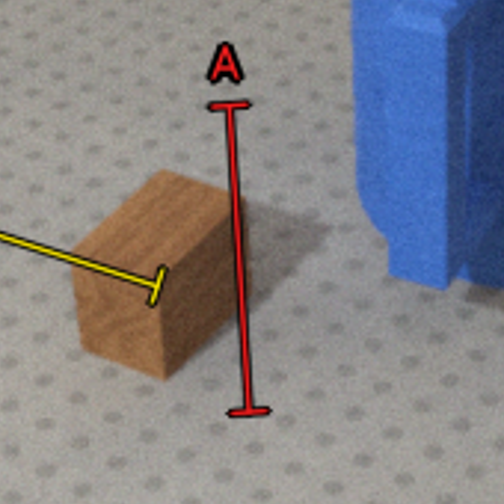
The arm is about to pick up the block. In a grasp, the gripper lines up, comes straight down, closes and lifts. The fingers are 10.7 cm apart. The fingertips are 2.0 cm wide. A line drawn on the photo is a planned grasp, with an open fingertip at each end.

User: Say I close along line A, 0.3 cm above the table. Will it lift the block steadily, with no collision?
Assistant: No.
